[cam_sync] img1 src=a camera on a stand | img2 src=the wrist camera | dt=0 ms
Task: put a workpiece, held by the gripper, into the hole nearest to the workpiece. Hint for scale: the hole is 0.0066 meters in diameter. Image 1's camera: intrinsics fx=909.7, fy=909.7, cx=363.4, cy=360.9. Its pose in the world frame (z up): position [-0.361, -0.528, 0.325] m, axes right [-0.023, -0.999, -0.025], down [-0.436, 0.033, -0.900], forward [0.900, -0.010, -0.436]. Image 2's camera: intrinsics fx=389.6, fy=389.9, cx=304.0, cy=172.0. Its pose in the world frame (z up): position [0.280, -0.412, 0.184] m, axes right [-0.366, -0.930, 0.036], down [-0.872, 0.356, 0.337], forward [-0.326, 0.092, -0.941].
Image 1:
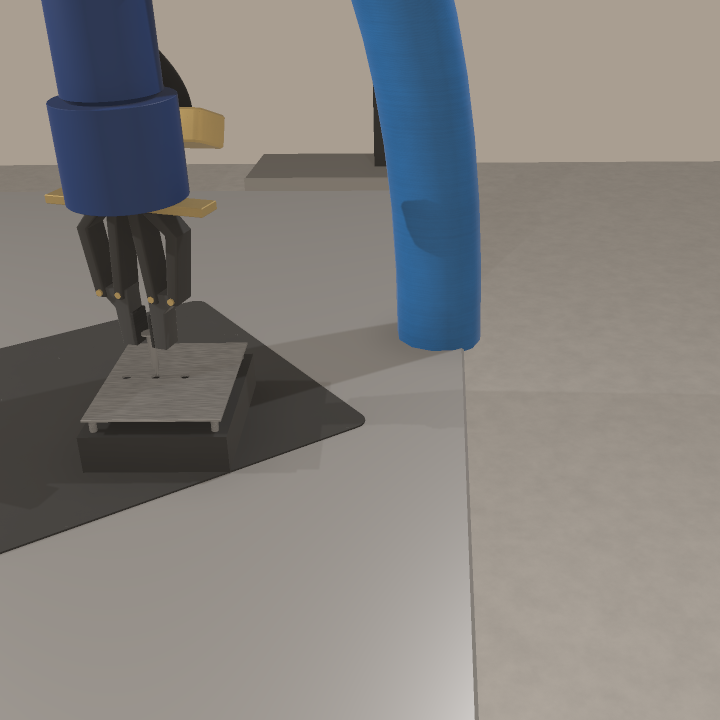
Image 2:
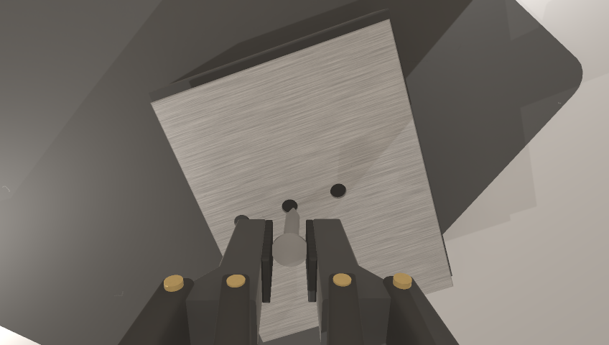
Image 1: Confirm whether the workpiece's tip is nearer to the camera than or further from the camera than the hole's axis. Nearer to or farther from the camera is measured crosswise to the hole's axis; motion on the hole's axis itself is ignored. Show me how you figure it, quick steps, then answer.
Image 1: tip at [157, 375], hole at [155, 376]
Image 2: tip at [293, 208], hole at [289, 206]
Let g be the gap along the axis, d the offset away from image 1's camera, and s the offset to the right in image 1
s ≈ 1.1 mm
In image 1 it looks 0.9 mm out along the axis: 0.9 g + 0.43 d = 0.9
In image 2 it looks 0.7 mm out along the axis: 0.42 g - 0.74 d - 0.53 s = 0.7
Solving: g = 1.4 mm, d = -0.9 mm
Answer: Nearer
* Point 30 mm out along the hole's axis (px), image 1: [150, 337]
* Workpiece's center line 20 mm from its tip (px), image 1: [152, 349]
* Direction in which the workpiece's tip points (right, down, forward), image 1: [0.06, 0.91, 0.42]
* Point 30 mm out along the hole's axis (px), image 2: [289, 244]
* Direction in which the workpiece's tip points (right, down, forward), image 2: [0.01, -0.33, 0.94]
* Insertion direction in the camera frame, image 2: [-0.04, -0.34, 0.94]
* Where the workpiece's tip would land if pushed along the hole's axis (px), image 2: [293, 207]
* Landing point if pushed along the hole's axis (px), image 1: [157, 376]
